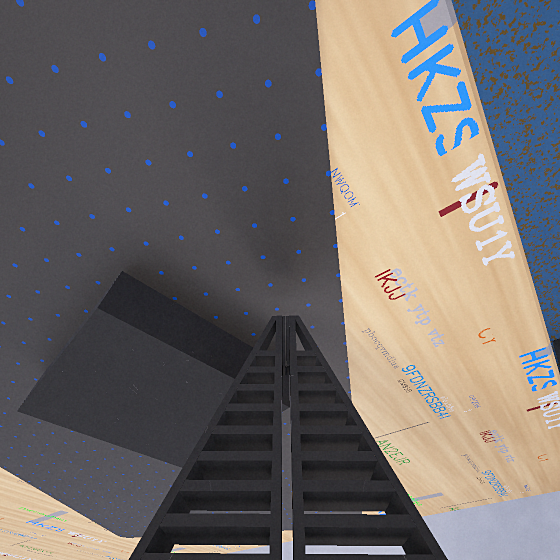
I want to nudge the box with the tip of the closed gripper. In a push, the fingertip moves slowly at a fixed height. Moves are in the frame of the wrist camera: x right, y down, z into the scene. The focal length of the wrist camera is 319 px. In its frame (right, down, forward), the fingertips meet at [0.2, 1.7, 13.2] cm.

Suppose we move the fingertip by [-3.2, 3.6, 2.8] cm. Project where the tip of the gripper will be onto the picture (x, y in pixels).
[220, 384]

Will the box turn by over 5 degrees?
Yes.
